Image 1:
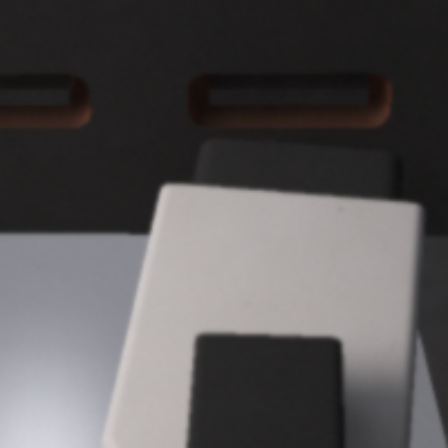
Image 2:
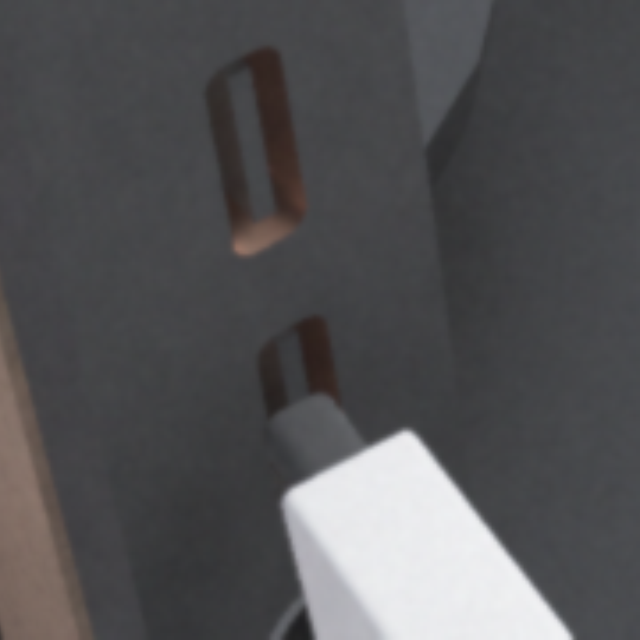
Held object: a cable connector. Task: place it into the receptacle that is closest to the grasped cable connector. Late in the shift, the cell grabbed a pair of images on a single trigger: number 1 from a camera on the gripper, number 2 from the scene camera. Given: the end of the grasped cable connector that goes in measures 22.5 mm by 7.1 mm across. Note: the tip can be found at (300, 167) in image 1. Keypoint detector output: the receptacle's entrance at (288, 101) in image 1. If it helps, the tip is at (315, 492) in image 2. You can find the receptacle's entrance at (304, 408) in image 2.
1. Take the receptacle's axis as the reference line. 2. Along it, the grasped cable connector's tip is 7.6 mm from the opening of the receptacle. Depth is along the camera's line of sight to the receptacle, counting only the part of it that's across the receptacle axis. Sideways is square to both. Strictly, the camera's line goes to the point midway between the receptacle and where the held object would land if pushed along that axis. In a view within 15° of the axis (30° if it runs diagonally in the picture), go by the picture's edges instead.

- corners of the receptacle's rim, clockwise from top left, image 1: (187, 73), (392, 73), (388, 128), (188, 128)
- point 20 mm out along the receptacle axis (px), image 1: (293, 208)
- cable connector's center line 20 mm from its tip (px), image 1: (281, 293)
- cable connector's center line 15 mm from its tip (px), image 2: (391, 599)
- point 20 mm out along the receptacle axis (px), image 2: (424, 554)
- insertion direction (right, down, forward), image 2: [-0.56, -0.46, 0.69]
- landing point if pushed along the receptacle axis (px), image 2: (270, 438)
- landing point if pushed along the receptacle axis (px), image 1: (298, 128)

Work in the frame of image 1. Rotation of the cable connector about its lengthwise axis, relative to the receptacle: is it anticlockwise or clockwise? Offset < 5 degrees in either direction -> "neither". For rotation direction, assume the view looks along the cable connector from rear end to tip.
neither

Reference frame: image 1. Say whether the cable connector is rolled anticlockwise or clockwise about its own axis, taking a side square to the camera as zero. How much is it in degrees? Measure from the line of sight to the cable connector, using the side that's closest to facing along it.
anticlockwise, 5 degrees

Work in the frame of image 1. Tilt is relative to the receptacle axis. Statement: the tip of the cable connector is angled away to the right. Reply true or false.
true

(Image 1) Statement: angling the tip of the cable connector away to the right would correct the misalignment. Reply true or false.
false

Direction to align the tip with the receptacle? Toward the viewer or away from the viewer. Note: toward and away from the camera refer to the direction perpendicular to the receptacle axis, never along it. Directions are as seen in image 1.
toward

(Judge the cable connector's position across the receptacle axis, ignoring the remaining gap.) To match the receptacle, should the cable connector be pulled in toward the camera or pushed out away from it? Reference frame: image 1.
Pulled in

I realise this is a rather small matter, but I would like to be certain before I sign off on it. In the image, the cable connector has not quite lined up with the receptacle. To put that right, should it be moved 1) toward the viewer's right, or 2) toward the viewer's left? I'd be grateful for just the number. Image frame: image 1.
2

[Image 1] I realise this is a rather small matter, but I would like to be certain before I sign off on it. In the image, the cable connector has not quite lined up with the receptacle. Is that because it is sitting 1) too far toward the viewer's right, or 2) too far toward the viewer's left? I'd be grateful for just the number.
1

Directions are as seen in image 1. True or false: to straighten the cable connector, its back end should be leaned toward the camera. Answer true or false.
true

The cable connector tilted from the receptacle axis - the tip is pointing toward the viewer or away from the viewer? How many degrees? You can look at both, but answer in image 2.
away, 8 degrees

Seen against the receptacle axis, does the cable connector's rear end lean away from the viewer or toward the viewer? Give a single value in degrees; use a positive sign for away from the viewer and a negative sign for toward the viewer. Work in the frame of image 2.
-8
